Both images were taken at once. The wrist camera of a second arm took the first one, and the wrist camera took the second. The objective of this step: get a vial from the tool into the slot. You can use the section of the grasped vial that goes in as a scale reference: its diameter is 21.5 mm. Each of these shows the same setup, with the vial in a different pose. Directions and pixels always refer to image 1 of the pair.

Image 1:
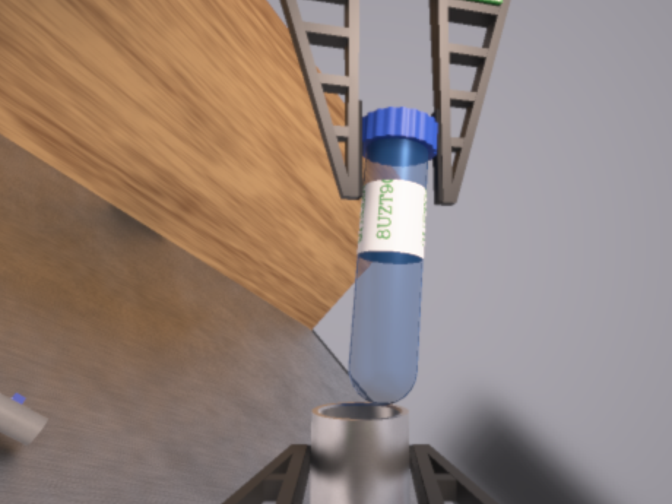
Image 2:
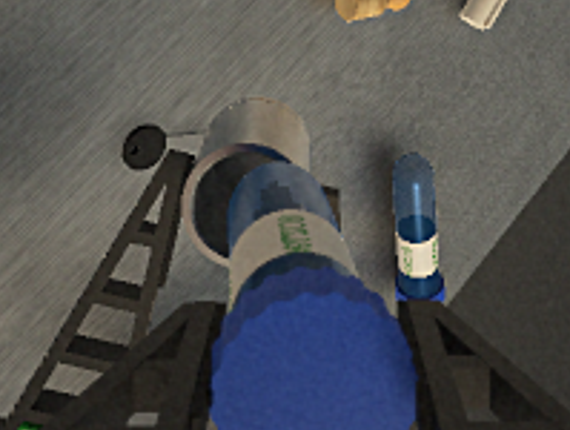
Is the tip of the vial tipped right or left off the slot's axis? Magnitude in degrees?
4 degrees left
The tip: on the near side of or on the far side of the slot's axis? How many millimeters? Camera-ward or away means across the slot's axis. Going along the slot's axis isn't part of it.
3 mm to the far side
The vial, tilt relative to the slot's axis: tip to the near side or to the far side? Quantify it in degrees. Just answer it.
5 degrees to the near side
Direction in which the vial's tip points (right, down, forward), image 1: [-0.08, 0.97, -0.22]
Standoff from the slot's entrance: 1 mm

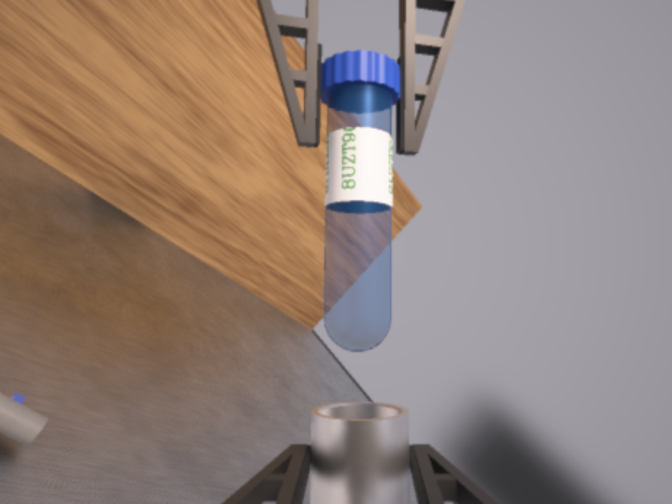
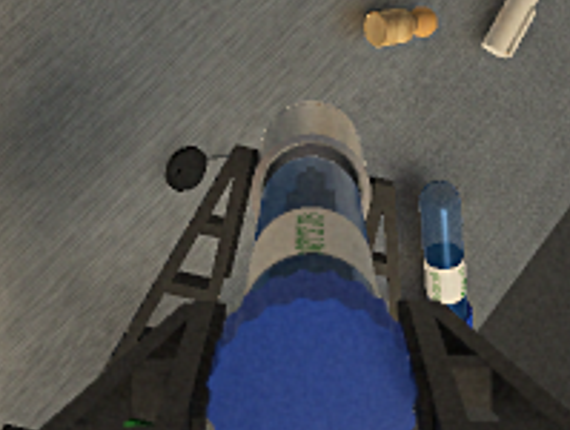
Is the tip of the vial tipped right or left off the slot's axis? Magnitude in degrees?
0 degrees
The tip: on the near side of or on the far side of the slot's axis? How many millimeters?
4 mm to the far side
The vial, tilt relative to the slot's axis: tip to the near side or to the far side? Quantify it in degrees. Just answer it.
1 degree to the far side
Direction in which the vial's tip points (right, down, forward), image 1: [-0.01, 0.99, -0.13]
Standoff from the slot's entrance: 17 mm

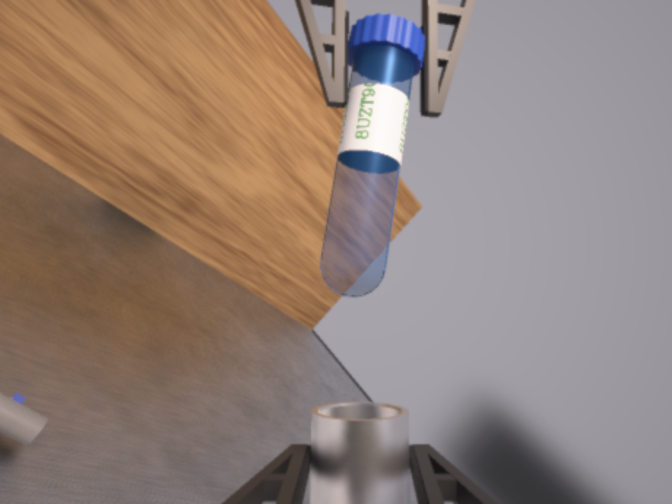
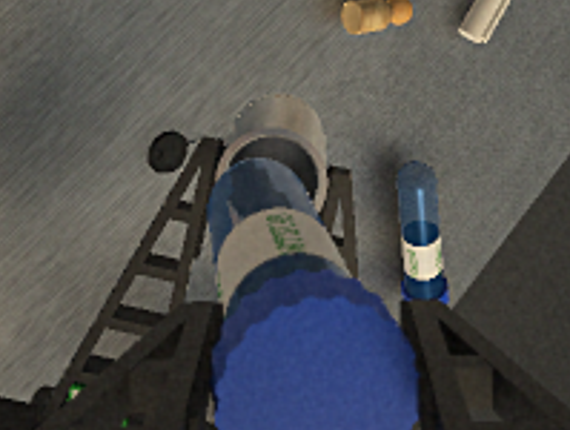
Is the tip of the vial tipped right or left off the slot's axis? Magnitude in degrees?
8 degrees left
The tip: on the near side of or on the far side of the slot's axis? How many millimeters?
6 mm to the far side
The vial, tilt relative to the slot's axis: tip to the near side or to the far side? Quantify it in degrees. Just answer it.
2 degrees to the near side
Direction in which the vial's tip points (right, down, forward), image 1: [-0.15, 0.97, -0.18]
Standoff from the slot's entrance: 34 mm
